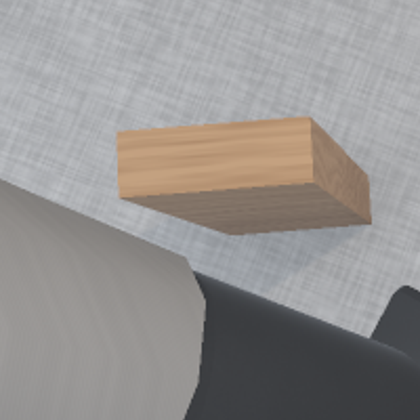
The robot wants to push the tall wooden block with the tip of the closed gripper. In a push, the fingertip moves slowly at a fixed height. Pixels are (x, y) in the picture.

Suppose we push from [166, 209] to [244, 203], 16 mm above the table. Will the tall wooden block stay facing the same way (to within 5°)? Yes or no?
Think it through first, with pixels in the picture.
In the picture, it goes mostly right.
The center of mass is at [264, 185]. Projected to the push's height, it's at [289, 199].
The push's line passes through the center of mass.
Pushing right, through the center of mass, slides it with almost no turn.
Answer: Yes
